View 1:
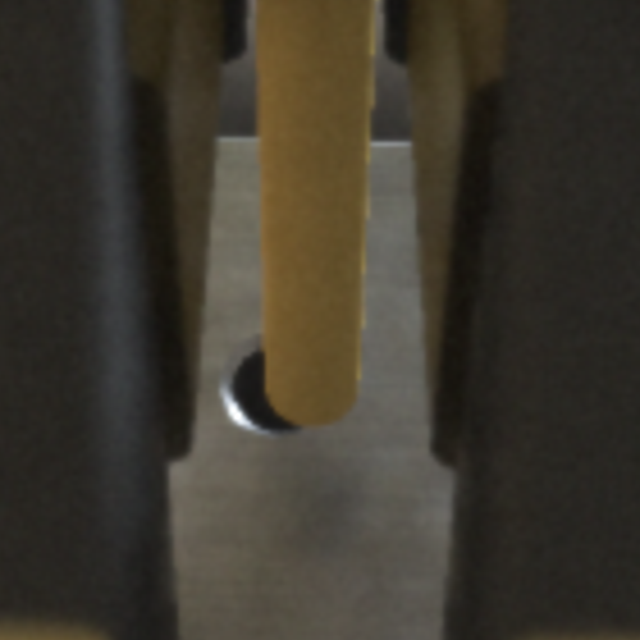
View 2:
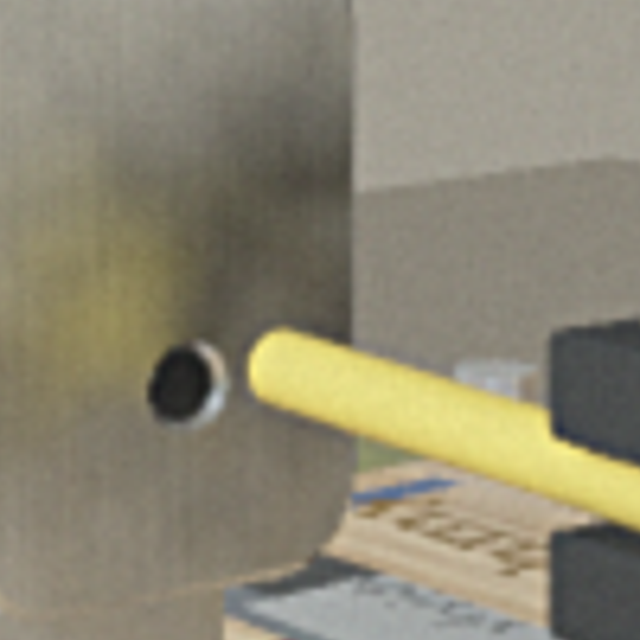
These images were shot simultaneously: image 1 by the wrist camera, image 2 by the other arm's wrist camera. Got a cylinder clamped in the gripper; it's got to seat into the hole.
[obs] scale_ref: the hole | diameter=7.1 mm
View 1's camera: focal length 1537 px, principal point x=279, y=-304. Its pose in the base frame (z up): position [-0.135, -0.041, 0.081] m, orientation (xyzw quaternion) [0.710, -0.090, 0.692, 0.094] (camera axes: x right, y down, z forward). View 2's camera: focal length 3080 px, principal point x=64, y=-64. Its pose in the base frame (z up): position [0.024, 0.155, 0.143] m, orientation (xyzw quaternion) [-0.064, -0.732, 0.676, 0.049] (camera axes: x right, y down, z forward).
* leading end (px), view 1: x=312, y=381
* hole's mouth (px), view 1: x=276, y=381
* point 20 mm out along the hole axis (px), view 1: x=274, y=227
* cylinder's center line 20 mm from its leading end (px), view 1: x=313, y=212
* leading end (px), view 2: x=281, y=367
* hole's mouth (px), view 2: x=187, y=386
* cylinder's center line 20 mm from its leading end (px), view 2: x=411, y=409
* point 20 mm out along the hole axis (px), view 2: x=309, y=429
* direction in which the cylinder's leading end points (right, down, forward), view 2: [-0.50, -0.06, 0.86]
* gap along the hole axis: 8.6 mm
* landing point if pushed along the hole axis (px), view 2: x=230, y=351
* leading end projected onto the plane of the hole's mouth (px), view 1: x=311, y=442
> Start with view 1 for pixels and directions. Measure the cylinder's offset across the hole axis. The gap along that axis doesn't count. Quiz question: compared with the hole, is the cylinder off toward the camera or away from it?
Toward it
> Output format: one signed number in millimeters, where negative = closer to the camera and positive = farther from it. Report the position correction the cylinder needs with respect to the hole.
4.9
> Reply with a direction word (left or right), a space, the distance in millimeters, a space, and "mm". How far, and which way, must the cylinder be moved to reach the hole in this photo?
left 2.7 mm
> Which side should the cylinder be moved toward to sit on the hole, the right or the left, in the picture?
left
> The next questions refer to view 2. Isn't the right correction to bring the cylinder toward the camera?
Yes
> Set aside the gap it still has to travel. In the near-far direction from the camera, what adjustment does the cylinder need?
Move it nearer the camera.
